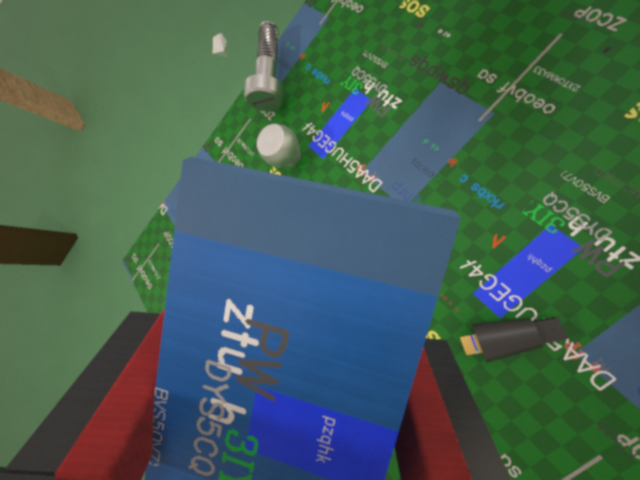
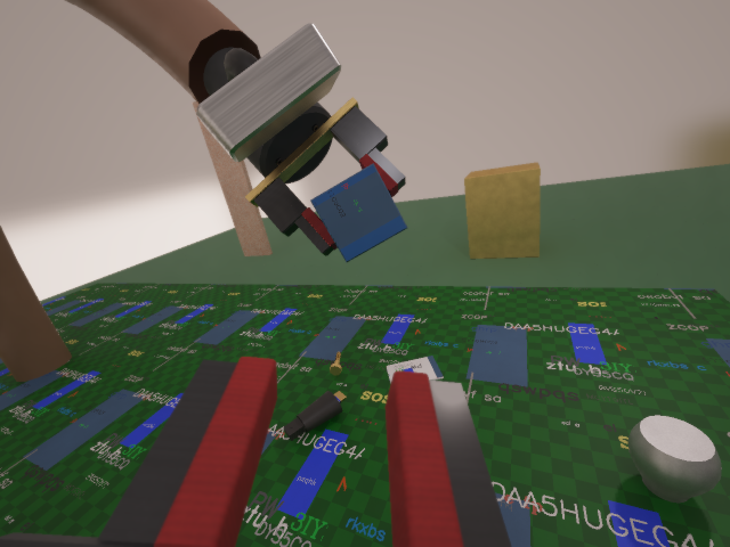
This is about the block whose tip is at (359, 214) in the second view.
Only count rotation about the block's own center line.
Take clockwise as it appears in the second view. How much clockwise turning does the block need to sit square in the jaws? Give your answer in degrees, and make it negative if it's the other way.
-12
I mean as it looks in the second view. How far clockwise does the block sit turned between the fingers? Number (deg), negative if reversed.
12
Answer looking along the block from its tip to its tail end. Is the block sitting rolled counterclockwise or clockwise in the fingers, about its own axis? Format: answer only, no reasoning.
Clockwise
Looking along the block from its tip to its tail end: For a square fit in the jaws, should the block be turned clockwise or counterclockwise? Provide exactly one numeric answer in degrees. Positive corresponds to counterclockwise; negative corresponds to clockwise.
12
